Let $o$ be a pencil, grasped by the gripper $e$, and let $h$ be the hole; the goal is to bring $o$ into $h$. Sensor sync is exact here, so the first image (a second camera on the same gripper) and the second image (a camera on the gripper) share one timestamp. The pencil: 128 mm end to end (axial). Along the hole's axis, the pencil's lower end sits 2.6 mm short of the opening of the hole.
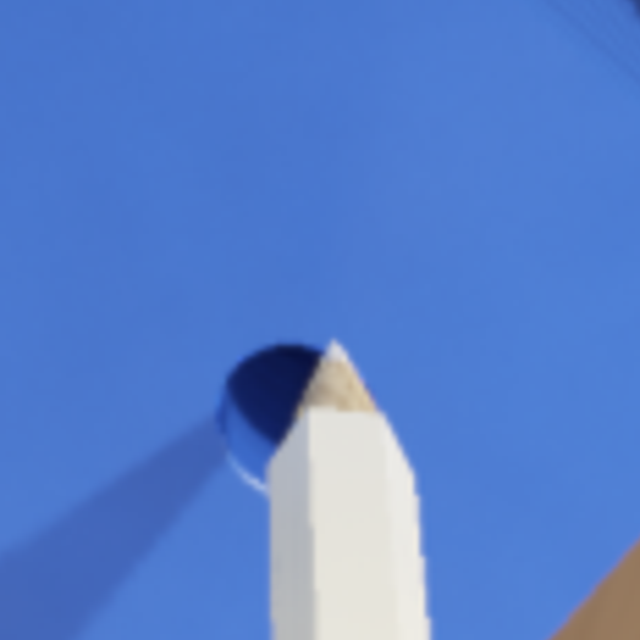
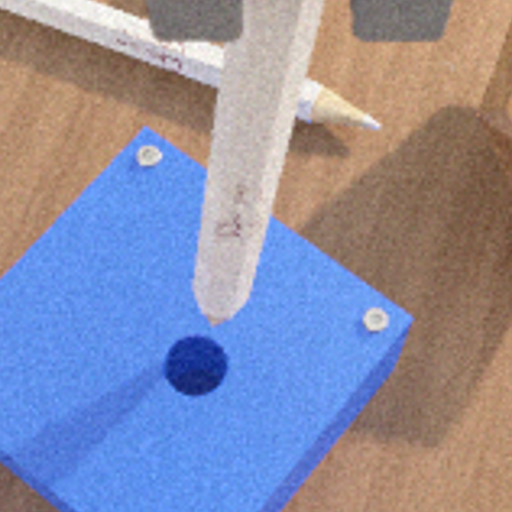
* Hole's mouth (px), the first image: [297, 424]
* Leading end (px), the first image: [334, 349]
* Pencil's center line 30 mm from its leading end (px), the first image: [347, 584]
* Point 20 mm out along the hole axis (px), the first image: [277, 573]
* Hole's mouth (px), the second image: [195, 365]
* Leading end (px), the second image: [214, 325]
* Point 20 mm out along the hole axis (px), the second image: [190, 329]
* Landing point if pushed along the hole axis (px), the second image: [214, 329]
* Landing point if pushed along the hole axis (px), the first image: [336, 331]

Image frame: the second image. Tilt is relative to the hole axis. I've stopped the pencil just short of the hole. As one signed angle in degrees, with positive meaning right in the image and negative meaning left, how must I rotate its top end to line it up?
-5.3°

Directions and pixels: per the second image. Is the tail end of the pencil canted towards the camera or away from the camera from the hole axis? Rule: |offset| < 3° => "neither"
neither

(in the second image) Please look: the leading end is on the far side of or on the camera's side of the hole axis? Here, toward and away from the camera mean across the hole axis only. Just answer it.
Far side
